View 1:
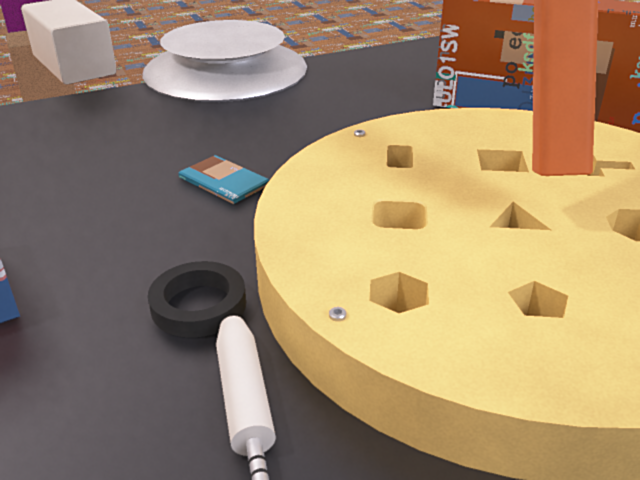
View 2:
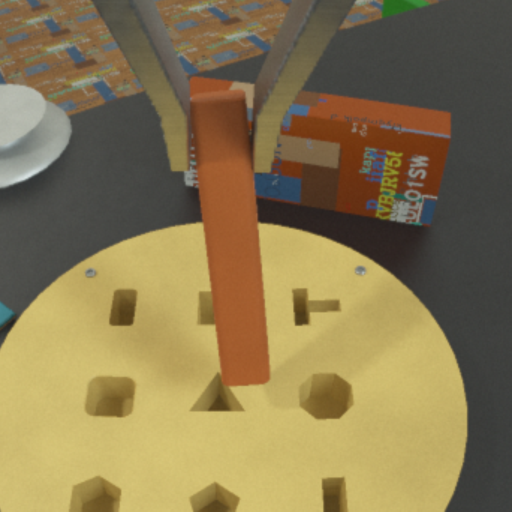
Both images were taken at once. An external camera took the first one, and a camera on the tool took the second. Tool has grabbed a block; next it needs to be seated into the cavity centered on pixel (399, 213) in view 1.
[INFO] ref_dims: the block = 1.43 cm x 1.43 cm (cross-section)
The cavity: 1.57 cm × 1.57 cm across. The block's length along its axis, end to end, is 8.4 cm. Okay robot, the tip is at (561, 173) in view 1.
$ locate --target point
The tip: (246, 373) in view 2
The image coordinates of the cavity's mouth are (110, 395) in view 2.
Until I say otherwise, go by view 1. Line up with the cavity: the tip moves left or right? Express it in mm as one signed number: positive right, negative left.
-44.0
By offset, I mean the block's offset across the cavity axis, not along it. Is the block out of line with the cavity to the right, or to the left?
right
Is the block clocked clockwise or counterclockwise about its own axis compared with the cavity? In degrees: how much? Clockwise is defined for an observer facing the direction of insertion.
0°
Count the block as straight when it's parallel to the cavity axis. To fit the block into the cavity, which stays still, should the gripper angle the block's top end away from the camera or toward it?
Angle the top end 22 degrees toward the camera.
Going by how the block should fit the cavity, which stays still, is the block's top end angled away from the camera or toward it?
The top end is angled 22 degrees away from the camera.
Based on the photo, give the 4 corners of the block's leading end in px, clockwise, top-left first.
(532, 171), (579, 169), (592, 174), (542, 176)
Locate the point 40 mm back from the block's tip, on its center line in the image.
(564, 24)
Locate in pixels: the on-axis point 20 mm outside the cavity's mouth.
(403, 154)
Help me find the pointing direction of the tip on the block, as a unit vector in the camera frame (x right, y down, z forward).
[0.05, 0.98, 0.20]
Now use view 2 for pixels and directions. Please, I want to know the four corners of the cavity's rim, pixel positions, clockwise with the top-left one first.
(90, 374), (136, 376), (131, 416), (83, 414)
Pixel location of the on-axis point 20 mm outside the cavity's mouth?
(100, 361)
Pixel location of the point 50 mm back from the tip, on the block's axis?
(230, 219)
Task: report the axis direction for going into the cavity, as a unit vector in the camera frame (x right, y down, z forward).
[0.05, 0.79, 0.60]
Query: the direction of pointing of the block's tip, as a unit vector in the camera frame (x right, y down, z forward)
[0.11, 0.96, 0.25]
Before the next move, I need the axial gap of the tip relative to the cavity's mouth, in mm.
16.7 mm
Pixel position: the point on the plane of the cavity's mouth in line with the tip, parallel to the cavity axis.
(246, 400)
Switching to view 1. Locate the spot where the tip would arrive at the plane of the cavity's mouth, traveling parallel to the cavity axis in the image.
(550, 222)
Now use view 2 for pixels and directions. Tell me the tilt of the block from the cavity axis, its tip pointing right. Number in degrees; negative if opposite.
1
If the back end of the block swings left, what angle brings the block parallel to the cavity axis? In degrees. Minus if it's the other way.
-1
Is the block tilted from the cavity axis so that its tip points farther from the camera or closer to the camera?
Closer
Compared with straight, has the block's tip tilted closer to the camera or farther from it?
Closer to the camera.
